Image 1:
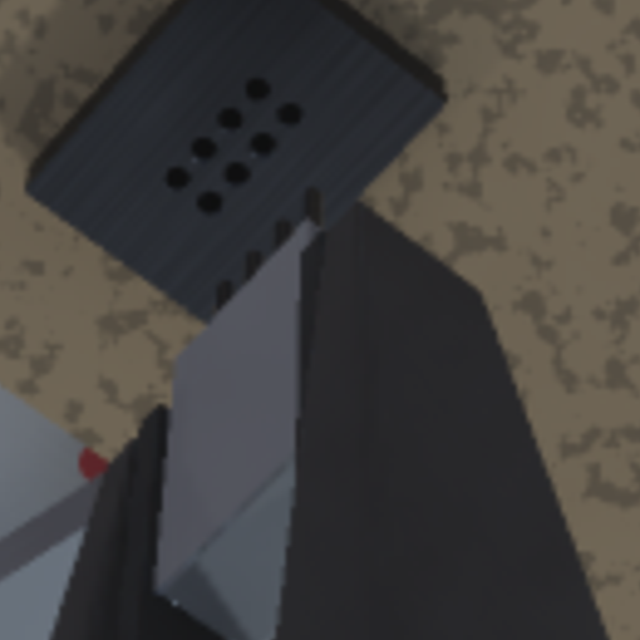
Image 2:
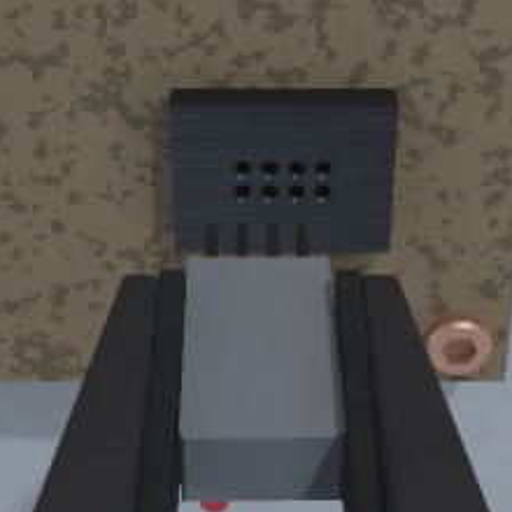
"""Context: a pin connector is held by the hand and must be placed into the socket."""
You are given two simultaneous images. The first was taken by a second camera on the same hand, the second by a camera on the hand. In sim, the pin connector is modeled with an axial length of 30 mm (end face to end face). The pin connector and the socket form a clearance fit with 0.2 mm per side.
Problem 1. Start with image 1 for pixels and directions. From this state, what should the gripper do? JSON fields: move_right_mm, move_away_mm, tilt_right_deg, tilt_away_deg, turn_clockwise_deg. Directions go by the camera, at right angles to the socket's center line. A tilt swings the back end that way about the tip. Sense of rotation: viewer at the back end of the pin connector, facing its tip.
{"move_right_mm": -3.4, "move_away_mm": 0.5, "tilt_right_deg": 0, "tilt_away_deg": -1, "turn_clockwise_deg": 0}
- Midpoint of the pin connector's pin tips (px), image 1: (286, 255)
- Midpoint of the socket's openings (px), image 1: (233, 148)
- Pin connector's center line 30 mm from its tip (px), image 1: (276, 555)
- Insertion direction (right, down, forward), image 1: [0.03, -0.51, 0.86]
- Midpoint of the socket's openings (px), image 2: (283, 181)
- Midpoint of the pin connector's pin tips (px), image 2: (256, 241)
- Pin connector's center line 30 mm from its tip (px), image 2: (262, 469)
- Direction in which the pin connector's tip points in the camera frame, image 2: [-0.01, -0.56, 0.83]
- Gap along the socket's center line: 15 mm
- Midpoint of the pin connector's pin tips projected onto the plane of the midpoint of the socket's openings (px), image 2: (256, 158)
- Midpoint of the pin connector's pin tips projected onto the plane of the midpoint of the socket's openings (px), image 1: (290, 143)
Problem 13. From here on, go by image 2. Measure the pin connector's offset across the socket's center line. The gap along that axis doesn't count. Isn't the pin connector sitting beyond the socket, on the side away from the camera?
No
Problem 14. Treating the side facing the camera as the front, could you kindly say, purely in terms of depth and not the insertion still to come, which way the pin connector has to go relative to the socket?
Toward the back
